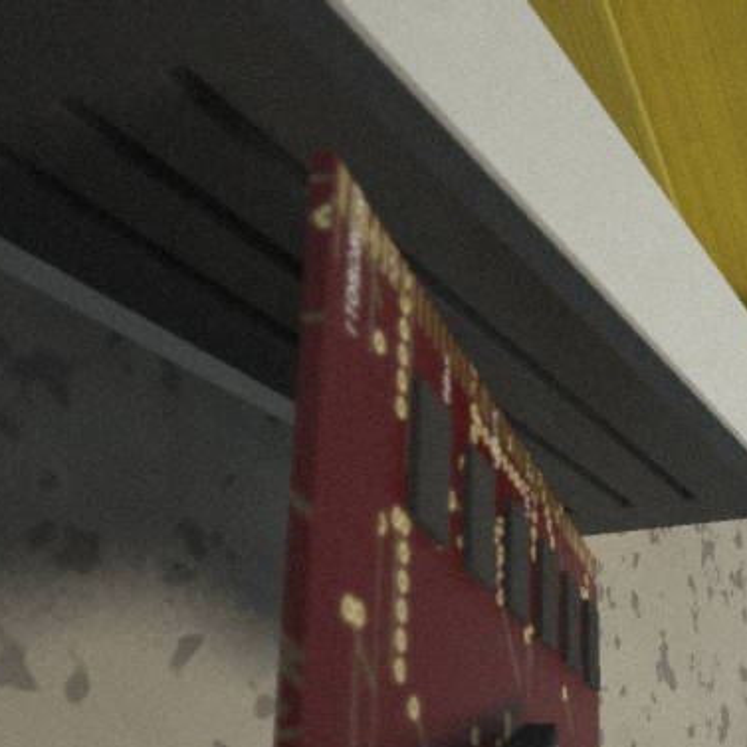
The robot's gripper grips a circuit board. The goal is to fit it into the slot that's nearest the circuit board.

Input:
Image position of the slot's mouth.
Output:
(523, 362)
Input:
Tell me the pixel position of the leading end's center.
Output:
(508, 433)
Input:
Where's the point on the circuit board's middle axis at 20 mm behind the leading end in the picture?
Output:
(507, 596)
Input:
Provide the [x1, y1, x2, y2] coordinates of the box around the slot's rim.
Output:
[185, 88, 690, 495]
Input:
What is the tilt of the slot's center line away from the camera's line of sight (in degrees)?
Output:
63
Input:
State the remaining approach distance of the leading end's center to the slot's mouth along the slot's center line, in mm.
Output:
10 mm
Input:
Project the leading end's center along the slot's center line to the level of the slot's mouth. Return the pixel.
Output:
(515, 355)
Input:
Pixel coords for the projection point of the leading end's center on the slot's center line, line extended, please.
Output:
(517, 438)
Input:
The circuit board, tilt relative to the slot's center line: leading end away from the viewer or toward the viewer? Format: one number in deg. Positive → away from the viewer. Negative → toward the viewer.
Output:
1
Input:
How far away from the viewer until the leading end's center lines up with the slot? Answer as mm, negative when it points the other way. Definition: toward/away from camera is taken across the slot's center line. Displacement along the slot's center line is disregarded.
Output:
1
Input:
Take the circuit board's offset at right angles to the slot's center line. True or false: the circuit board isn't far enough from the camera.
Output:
True
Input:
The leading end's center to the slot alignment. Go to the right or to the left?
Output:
Right
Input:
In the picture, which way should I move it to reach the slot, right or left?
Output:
right
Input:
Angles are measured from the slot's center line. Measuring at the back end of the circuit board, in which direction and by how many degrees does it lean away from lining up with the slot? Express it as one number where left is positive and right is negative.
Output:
-4°
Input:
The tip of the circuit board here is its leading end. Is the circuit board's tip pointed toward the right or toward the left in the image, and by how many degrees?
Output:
Toward the left, 4°
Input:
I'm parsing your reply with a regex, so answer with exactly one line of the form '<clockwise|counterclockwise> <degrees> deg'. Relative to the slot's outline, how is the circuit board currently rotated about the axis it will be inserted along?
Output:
clockwise 18 deg
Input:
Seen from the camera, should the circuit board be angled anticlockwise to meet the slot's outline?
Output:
Yes
